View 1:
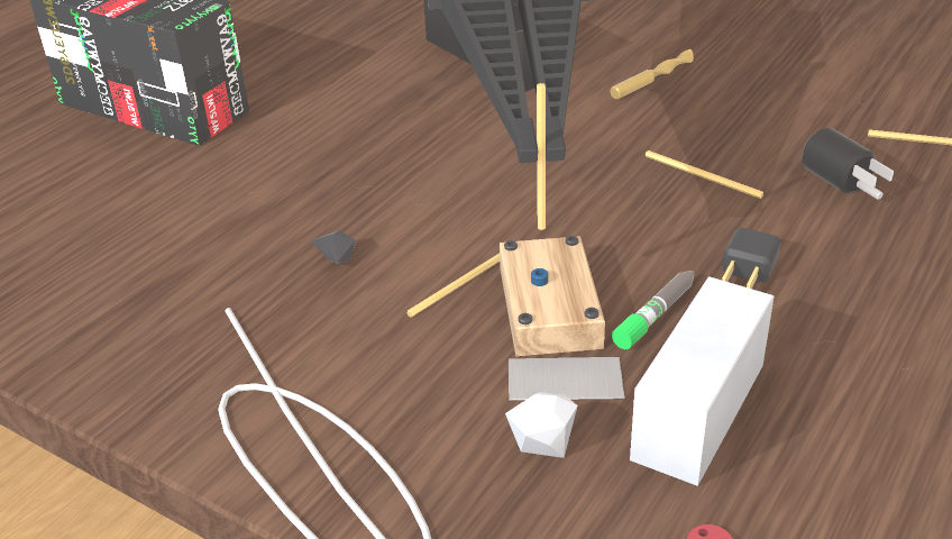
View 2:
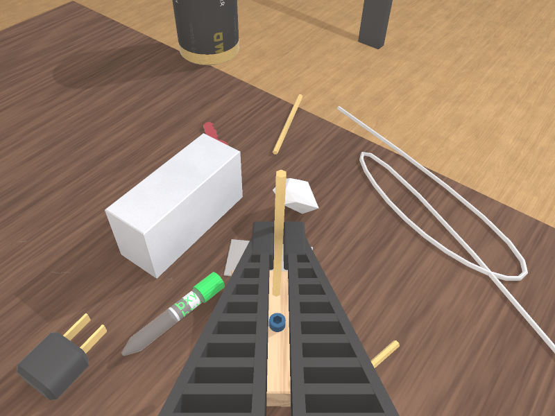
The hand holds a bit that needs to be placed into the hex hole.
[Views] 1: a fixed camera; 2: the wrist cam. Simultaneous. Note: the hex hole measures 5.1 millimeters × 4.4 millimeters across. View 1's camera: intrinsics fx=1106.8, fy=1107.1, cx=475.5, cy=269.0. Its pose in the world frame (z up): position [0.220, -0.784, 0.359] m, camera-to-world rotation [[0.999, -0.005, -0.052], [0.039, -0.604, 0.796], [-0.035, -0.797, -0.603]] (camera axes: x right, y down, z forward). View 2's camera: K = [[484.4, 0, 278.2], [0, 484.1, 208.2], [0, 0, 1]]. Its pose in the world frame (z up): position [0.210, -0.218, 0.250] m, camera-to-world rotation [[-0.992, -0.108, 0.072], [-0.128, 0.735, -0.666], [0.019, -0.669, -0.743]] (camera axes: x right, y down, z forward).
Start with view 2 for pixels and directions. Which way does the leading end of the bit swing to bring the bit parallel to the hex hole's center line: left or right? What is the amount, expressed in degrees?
0°
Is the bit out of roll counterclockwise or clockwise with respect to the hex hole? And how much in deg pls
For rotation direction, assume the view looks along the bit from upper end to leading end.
Hard to tell from this view: somewhere between 23° clockwise and 9° counterclockwise. I'd look again from closer, or from another side.
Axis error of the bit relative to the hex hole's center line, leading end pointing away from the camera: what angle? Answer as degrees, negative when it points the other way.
-1
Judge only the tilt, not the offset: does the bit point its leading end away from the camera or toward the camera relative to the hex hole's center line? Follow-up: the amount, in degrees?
Toward, 1°
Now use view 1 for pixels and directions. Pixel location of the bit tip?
(541, 227)
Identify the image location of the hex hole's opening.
(539, 272)
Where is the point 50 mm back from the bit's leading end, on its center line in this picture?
(541, 139)
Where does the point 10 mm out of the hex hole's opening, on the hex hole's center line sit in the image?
(539, 256)
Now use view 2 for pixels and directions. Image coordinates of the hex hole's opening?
(277, 319)
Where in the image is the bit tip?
(276, 293)
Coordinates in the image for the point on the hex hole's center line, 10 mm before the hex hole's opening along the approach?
(277, 309)
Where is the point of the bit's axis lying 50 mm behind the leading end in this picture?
(279, 224)
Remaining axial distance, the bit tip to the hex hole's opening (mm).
26.8 mm
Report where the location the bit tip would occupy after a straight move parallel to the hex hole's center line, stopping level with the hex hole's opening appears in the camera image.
(275, 321)
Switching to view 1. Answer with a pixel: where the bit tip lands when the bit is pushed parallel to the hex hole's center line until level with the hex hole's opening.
(541, 271)
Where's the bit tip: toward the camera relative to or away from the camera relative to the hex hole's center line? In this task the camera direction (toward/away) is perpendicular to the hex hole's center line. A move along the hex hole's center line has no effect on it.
Away
